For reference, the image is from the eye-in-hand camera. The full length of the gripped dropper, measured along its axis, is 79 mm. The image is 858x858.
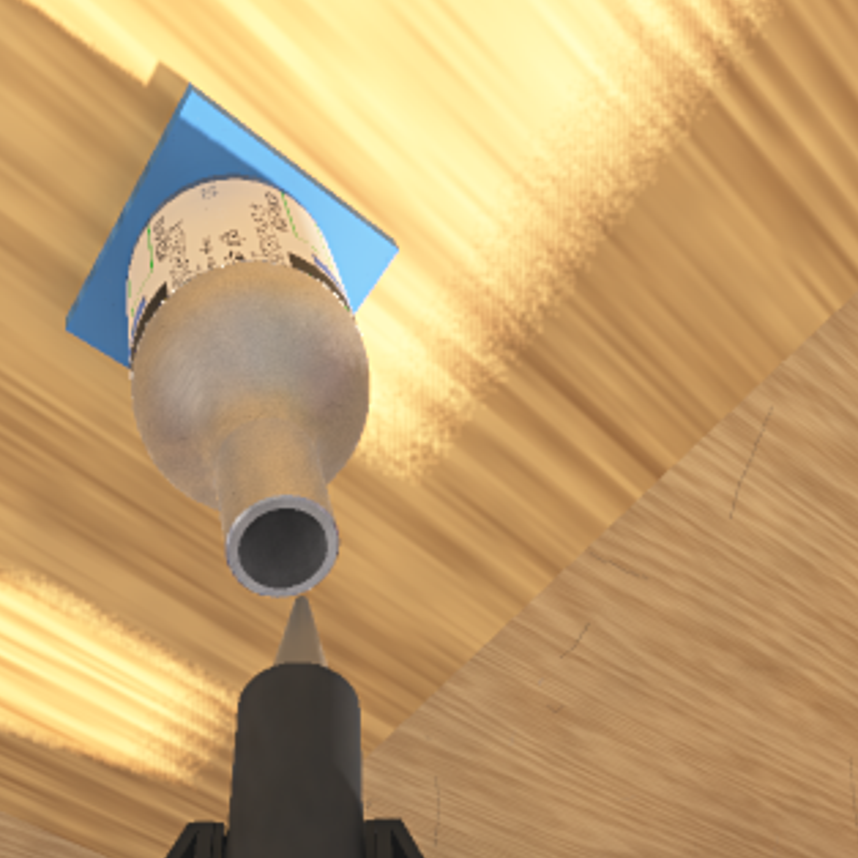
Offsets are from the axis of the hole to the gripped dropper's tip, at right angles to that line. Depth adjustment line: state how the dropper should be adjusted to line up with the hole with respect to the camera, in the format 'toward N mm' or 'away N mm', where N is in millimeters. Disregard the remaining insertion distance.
toward 4.3 mm
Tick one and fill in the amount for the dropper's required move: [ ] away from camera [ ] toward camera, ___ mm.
Toward camera, 4.3 mm
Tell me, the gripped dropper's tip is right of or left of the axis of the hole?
right
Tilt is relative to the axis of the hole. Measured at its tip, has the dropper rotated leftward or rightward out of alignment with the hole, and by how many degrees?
Rightward, 8°
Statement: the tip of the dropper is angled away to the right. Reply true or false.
true
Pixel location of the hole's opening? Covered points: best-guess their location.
(282, 549)
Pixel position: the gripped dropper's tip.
(301, 601)
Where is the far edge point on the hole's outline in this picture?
(290, 587)
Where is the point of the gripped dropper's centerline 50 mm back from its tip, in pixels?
(295, 830)
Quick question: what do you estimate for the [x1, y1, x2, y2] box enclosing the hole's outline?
[238, 508, 327, 588]
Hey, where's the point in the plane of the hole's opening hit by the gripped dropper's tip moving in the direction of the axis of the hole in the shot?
(295, 570)
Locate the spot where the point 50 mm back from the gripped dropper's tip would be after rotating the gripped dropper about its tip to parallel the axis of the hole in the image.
(348, 823)
